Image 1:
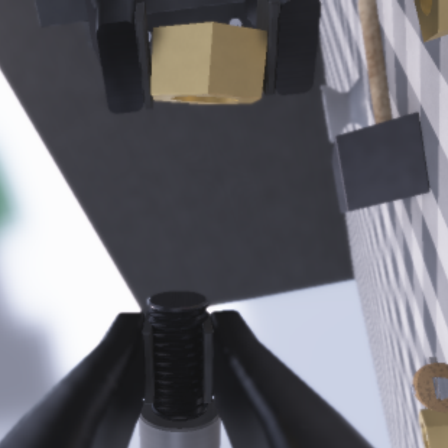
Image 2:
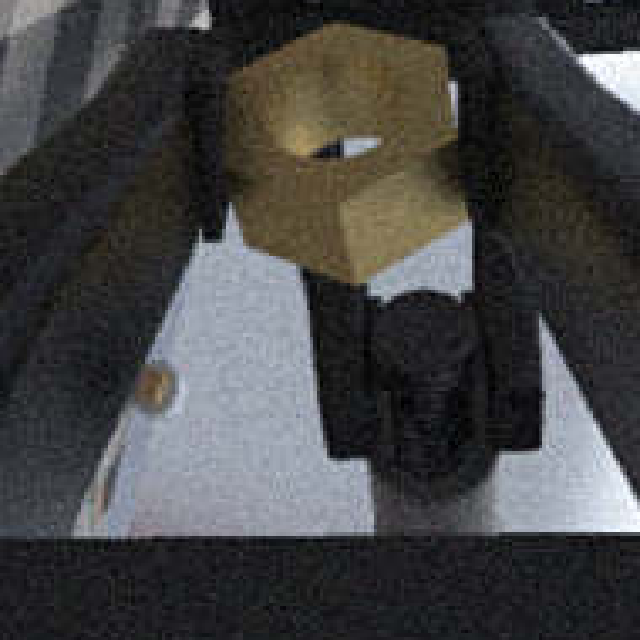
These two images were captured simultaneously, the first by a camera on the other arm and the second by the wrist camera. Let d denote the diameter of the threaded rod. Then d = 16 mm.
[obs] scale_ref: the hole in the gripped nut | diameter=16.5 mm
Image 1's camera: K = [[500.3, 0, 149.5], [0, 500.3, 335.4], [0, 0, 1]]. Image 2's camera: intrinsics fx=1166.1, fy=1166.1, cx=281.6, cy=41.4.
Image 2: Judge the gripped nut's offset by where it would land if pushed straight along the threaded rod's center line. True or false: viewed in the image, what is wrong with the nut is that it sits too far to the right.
False

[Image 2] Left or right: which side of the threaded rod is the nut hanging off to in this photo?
left

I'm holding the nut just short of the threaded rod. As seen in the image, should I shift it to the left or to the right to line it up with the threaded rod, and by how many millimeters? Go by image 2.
To the right, 7.6 mm

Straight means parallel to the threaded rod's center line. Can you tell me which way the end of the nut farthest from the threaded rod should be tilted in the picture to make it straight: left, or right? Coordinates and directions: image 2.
Right

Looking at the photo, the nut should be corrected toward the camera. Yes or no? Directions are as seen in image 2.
No
